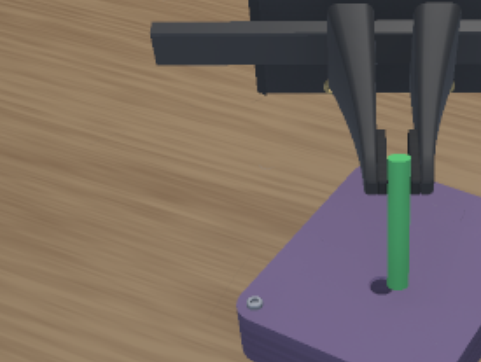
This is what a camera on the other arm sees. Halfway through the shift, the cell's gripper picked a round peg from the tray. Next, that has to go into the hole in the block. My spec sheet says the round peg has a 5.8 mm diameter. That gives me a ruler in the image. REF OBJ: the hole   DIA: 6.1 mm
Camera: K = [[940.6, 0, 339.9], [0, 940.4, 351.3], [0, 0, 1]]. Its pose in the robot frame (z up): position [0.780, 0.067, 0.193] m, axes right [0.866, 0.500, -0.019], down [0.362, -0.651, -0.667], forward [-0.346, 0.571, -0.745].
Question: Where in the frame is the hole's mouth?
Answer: (381, 285)
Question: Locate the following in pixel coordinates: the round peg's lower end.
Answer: (397, 284)
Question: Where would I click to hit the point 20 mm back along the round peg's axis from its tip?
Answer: (398, 215)
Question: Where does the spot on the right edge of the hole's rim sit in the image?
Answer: (392, 285)
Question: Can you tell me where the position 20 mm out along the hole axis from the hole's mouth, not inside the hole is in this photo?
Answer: (382, 228)
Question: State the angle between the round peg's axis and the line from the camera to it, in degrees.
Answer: 61.4
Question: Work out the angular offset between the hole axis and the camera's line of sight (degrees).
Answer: 45.9
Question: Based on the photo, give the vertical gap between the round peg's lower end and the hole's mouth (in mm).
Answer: 1.8
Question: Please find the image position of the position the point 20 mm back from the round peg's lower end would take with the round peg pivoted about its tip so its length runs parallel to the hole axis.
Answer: (399, 227)
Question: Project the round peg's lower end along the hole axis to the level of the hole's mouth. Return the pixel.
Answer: (397, 289)
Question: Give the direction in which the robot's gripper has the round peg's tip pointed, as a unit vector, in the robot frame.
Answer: [0.14, -0.23, -0.96]
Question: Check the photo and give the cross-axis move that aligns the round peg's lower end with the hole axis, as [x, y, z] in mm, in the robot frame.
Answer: [-4.5, -0.6, 0.0]
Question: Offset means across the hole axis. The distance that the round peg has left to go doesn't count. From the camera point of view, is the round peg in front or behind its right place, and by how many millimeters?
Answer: In front, 1.5 mm
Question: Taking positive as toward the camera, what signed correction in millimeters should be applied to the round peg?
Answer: -1.5 mm
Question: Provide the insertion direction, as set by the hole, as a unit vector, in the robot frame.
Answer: [0.00, 0.00, -1.00]
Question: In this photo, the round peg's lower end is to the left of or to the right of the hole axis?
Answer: Right
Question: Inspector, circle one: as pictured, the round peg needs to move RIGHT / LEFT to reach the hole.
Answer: Left
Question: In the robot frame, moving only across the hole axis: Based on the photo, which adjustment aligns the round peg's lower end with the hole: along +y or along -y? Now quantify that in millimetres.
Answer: 0.6 mm -y
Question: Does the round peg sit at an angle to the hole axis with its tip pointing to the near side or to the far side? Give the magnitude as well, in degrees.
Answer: 15.5° to the near side
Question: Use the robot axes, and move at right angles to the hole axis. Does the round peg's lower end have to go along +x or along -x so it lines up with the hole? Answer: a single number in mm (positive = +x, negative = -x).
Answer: -4.5
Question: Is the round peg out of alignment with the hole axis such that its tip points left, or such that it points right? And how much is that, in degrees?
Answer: 1.1° right
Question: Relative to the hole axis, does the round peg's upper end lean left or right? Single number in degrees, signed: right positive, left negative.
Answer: -1.1
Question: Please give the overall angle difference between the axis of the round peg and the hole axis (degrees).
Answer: 15.5
